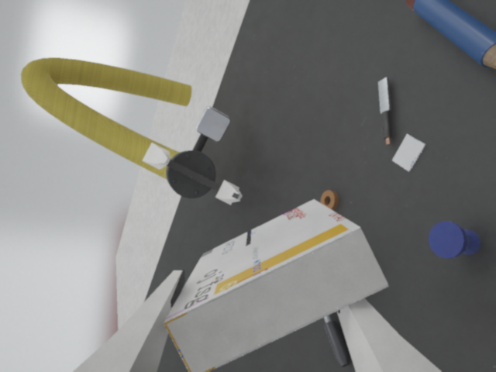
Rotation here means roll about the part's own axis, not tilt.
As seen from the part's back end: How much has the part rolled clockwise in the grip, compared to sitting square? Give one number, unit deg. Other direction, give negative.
-25.9

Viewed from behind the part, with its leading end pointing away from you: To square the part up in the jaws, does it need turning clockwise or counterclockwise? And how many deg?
Clockwise, 25.9°

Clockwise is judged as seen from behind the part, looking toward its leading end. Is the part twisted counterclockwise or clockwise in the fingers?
Counterclockwise
